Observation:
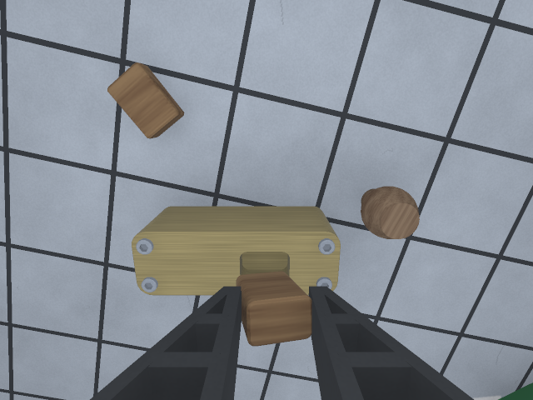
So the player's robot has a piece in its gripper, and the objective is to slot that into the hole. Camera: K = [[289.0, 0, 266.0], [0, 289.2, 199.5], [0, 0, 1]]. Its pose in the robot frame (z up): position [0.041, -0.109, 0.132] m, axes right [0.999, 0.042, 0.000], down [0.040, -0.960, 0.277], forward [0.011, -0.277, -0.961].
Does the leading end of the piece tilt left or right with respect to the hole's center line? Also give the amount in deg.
left, 12°
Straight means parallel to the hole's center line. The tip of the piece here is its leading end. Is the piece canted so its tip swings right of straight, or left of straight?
Left
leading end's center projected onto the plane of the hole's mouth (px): (262, 267)
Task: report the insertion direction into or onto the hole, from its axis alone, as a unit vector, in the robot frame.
[0.00, 0.00, -1.00]
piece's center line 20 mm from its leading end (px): (277, 314)
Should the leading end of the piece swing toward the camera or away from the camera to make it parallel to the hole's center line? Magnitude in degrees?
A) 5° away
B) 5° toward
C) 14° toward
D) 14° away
C
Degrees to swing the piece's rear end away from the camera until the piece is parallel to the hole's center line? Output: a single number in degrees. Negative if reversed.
+14
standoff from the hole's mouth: 14.6 mm
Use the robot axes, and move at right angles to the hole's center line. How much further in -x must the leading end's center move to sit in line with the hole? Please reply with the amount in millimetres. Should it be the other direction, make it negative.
-0.8
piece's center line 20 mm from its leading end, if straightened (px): (260, 332)
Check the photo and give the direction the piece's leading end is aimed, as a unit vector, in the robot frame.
[-0.21, -0.24, -0.95]
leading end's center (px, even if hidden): (262, 289)
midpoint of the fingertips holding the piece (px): (275, 300)
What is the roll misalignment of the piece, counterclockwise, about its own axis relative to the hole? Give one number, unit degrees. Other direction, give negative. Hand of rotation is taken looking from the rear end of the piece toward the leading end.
0
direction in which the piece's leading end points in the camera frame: [-0.22, -0.04, 0.98]
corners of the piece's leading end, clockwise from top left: (237, 276), (284, 272), (285, 301), (238, 307)
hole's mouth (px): (264, 267)
